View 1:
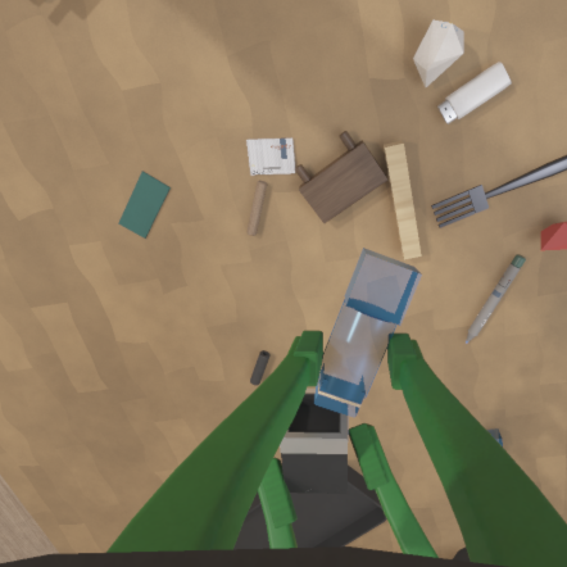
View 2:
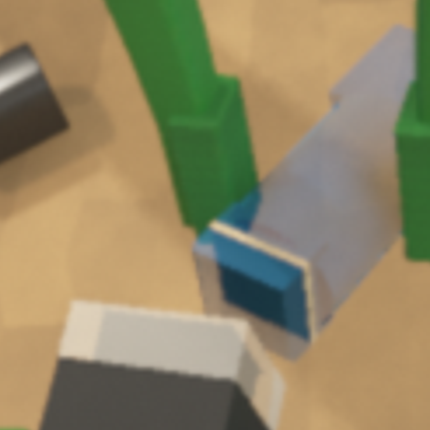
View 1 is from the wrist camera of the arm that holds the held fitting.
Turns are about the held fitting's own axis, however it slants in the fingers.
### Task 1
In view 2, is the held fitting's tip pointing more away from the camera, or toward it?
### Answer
toward
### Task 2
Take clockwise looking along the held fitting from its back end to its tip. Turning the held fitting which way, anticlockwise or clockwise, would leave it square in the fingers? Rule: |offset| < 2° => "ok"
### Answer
clockwise
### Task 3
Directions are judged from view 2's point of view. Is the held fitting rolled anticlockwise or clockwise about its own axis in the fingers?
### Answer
clockwise
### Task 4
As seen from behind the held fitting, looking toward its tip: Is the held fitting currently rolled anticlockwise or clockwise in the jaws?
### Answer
anticlockwise
